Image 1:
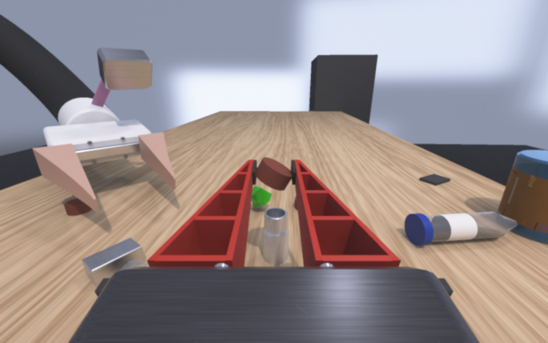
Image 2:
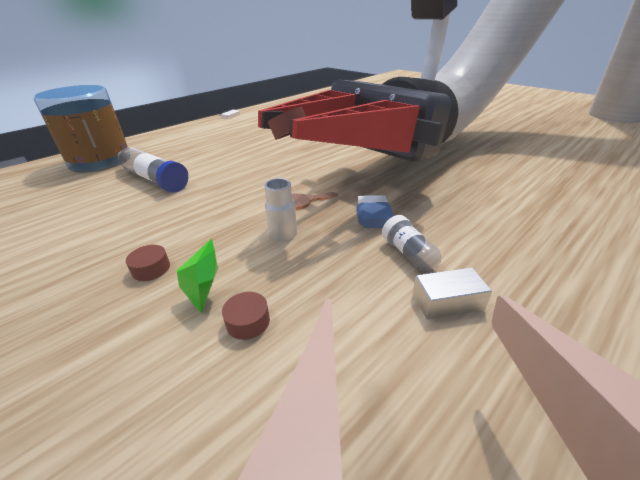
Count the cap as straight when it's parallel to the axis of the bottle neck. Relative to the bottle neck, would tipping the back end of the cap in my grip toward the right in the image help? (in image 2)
Yes

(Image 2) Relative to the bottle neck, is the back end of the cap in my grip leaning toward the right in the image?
No

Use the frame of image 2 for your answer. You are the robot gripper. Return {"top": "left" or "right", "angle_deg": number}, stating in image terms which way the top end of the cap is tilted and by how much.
{"top": "left", "angle_deg": 18}

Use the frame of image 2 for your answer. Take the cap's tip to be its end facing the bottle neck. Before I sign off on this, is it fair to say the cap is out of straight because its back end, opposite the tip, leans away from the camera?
Yes

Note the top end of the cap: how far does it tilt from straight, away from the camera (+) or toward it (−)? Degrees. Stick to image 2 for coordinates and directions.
23°

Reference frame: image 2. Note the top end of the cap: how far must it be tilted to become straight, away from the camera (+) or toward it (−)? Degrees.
-23°

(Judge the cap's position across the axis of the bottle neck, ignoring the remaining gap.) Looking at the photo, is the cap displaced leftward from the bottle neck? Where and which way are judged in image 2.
No

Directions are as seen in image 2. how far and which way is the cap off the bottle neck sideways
13.1 mm right

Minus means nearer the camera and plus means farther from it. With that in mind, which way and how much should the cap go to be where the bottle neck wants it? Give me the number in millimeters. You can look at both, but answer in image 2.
-5.5 mm

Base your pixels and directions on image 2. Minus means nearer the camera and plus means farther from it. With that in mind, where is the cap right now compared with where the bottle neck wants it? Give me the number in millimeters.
+5.5 mm
